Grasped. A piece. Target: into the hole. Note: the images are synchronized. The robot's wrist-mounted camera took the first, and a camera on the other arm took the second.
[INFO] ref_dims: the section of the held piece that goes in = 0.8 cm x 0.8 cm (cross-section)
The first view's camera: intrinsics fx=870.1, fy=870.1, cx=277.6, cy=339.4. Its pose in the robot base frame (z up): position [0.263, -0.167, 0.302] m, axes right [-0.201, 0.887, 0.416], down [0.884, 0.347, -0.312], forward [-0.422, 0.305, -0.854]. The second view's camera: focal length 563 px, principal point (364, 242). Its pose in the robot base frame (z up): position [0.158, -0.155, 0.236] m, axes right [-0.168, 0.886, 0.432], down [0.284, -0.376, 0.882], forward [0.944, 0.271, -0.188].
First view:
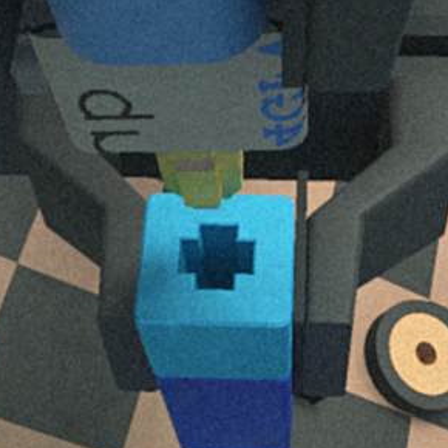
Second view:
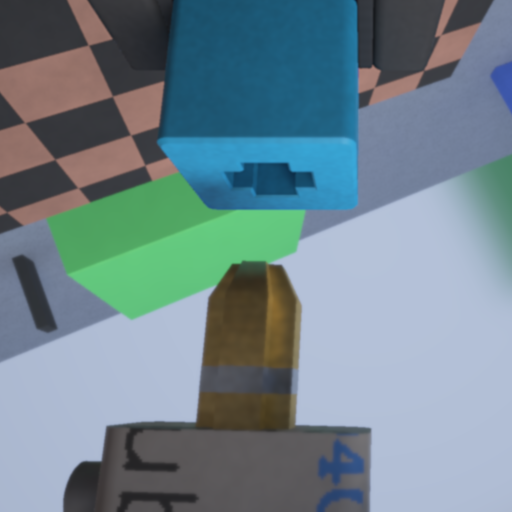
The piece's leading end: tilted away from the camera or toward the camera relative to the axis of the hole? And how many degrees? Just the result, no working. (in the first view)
1° away

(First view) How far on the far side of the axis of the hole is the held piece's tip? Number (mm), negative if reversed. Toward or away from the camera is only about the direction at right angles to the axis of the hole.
2.3

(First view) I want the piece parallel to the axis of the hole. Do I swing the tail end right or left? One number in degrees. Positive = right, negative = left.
2

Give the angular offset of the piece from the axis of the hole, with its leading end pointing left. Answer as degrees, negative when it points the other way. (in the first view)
-2
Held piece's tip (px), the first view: (208, 191)
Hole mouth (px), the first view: (215, 255)
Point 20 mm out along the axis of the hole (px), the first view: (199, 147)
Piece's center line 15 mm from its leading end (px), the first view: (189, 99)
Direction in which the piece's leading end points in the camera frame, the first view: [0.04, 0.41, 0.91]
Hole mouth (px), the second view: (270, 181)
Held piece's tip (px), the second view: (259, 266)
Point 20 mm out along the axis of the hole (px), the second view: (259, 380)
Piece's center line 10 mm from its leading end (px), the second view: (251, 375)
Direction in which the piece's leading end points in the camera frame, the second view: [0.03, -0.97, 0.26]
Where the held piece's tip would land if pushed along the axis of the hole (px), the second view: (264, 172)
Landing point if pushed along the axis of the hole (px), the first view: (215, 239)
